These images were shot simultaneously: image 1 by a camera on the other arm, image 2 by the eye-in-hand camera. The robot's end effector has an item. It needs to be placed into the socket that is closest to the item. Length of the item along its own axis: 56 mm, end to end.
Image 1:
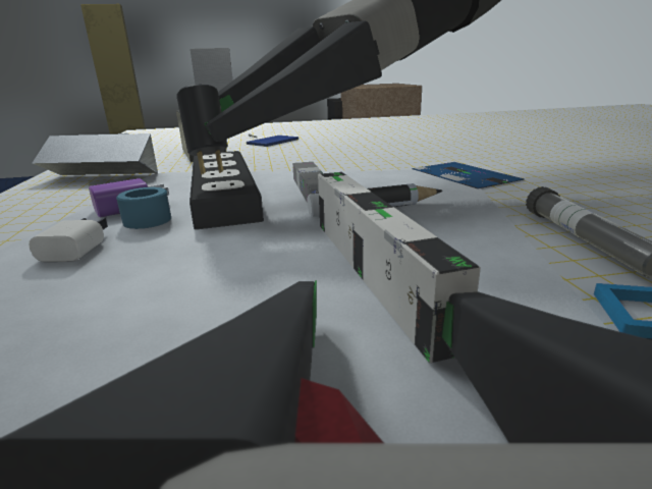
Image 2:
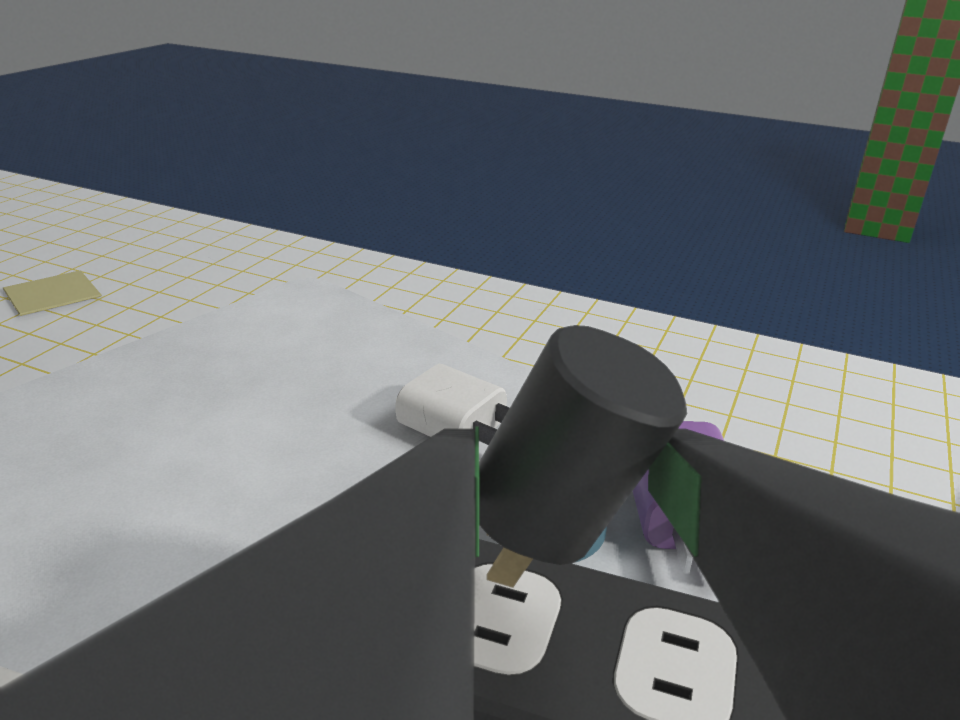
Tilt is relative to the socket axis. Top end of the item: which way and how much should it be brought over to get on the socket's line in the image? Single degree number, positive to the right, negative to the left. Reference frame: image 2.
-22°

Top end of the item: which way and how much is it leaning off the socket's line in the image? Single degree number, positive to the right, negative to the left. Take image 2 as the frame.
22°

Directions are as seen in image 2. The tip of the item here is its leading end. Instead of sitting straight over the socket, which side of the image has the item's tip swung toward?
Left

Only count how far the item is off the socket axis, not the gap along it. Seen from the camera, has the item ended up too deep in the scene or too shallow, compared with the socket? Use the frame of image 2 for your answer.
Too deep

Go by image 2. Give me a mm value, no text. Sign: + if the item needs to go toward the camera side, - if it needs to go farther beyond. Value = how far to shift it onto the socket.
6.5

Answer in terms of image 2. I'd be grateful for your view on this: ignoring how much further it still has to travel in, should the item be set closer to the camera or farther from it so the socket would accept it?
closer

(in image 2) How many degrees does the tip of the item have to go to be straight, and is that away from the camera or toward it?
3°, toward the camera

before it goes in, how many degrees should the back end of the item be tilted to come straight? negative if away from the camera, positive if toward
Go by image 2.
-3°

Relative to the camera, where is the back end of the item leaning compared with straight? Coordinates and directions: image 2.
Toward the camera

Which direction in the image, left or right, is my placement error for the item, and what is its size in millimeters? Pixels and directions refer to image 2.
Left, 1.1 mm

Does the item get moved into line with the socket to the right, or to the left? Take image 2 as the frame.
right

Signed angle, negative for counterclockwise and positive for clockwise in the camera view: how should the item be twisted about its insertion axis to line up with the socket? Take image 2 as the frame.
19°
